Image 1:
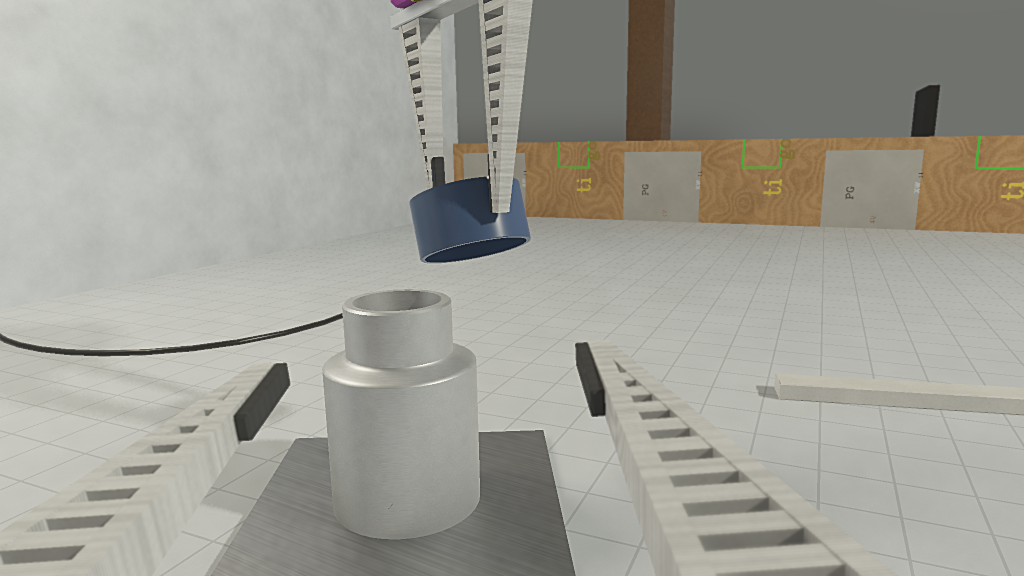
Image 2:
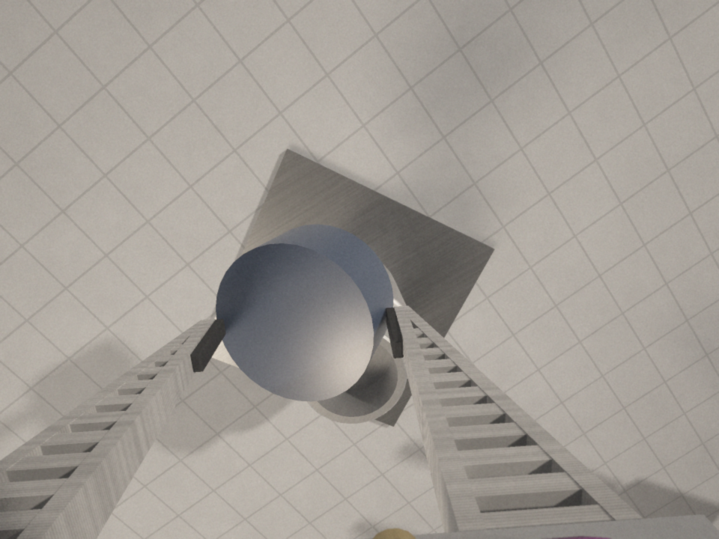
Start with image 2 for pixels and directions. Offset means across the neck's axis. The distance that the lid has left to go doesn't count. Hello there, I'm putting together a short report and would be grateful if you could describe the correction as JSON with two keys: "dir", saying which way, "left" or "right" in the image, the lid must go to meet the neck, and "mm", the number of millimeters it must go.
{"dir": "right", "mm": 8.9}

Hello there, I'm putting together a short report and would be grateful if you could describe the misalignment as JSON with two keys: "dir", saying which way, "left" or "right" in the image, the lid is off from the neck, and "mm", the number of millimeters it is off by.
{"dir": "left", "mm": 8.9}

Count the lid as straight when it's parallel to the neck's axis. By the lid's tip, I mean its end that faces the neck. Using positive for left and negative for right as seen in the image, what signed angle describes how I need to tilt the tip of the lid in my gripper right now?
20°

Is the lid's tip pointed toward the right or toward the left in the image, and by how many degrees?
Toward the right, 20°

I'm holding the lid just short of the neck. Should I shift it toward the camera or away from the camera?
I should shift it away from the camera.

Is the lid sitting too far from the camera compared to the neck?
No

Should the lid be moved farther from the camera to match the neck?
Yes
